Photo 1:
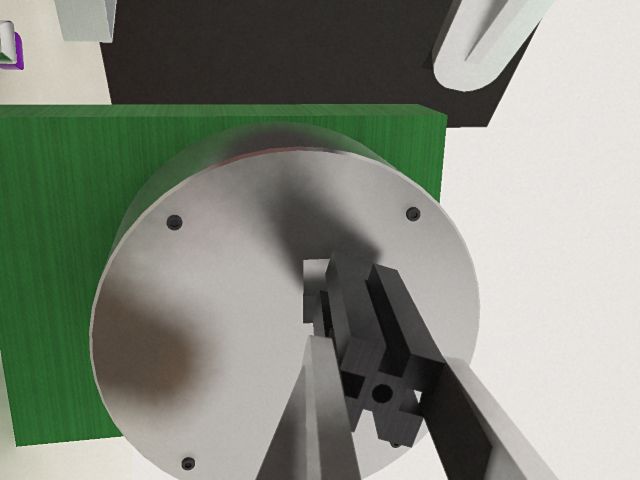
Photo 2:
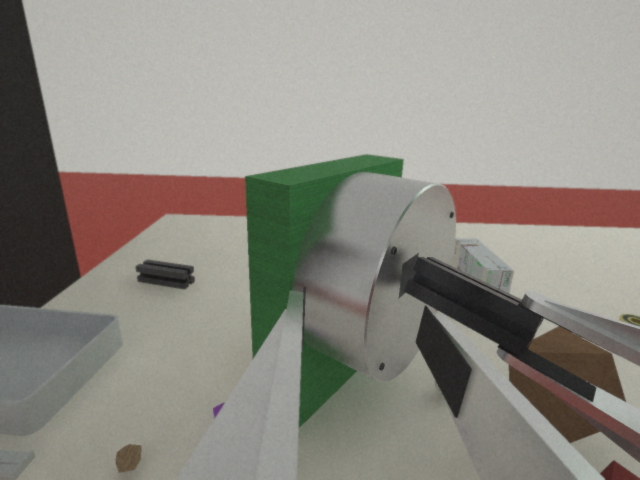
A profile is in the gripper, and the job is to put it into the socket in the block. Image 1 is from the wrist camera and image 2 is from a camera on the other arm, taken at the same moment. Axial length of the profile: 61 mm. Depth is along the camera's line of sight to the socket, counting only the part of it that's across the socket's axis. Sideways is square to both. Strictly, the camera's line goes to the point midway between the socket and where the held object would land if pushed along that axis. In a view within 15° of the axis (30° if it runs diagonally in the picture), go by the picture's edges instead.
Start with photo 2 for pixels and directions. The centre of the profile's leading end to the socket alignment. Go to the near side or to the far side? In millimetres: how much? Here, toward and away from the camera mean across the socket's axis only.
3.7 mm to the far side
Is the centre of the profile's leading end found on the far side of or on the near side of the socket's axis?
near side
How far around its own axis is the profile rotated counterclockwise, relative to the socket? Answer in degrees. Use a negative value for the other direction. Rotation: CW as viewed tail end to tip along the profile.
-17
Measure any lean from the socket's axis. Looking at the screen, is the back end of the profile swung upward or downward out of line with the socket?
downward
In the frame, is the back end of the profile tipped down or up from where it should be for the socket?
down
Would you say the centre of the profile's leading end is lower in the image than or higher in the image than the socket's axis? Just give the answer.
higher
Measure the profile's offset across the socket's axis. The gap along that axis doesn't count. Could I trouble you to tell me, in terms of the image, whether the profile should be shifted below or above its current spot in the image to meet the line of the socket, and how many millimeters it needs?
Below, 2.4 mm
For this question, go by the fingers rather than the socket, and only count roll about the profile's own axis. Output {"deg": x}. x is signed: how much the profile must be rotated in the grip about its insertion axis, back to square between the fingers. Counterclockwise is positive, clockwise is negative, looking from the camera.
{"deg": 7}
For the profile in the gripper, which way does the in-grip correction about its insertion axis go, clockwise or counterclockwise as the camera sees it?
counterclockwise
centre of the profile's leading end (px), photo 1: (354, 291)
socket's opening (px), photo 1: (337, 290)
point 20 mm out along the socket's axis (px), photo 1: (352, 319)
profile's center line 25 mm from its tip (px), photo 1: (363, 323)
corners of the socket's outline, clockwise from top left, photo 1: (303, 259), (372, 256), (368, 319), (302, 323)
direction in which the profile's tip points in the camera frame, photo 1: [-0.04, -0.25, 0.97]
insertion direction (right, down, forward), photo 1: [-0.19, -0.32, 0.93]
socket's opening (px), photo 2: (408, 275)
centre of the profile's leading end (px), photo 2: (418, 273)
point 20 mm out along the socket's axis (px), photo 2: (443, 286)
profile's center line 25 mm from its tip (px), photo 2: (461, 295)
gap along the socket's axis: 6.2 mm
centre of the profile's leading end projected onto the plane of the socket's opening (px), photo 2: (407, 270)
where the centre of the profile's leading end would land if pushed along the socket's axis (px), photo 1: (349, 283)
